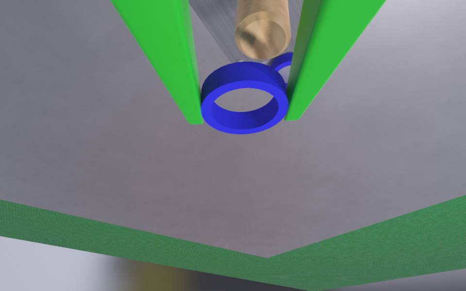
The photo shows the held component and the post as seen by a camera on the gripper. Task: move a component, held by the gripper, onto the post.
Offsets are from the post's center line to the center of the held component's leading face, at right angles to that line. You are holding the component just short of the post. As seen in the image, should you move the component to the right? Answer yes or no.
Yes

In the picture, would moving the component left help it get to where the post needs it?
No

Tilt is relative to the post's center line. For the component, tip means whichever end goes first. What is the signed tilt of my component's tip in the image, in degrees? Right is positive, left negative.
-5.2°

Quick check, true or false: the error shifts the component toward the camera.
False

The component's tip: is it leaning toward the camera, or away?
toward

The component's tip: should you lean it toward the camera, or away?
away

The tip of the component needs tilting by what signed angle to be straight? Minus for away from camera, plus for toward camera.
-4.4°
